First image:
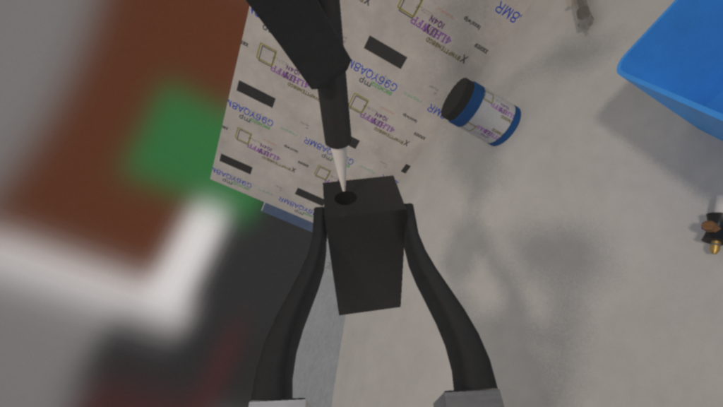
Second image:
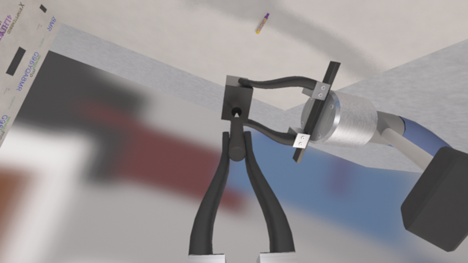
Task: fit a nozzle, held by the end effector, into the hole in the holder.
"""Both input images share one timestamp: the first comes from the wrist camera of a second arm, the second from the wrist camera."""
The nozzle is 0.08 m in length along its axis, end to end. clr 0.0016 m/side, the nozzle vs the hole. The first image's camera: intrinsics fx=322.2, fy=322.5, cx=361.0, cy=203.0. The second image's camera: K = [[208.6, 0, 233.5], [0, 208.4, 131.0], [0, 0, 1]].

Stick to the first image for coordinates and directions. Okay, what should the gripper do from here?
It's lined up and straight, so push it straight in.
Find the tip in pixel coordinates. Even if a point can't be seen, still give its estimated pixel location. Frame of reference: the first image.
[343, 190]
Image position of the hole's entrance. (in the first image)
[345, 197]
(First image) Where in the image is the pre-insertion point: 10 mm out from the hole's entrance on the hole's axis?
[344, 179]
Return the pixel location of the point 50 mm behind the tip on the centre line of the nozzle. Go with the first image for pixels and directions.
[330, 72]
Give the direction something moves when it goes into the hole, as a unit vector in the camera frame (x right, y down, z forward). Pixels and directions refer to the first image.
[0.04, 0.79, 0.62]
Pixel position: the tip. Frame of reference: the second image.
[236, 114]
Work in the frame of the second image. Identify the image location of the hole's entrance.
[236, 112]
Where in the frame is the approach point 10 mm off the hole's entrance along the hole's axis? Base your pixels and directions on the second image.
[236, 115]
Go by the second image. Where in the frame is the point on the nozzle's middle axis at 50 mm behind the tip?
[236, 135]
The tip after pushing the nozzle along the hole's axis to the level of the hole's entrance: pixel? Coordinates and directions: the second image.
[236, 112]
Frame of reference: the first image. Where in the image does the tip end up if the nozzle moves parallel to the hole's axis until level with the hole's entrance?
[344, 198]
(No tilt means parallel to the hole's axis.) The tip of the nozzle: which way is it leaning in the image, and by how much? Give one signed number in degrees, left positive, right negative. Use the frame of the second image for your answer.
-2°
